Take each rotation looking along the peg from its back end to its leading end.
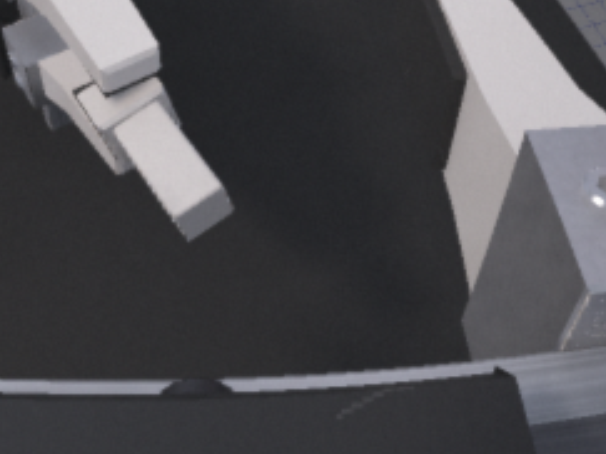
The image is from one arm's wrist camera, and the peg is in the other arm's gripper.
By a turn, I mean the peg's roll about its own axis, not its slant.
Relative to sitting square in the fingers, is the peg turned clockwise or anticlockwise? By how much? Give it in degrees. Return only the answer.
Clockwise, 14 deg
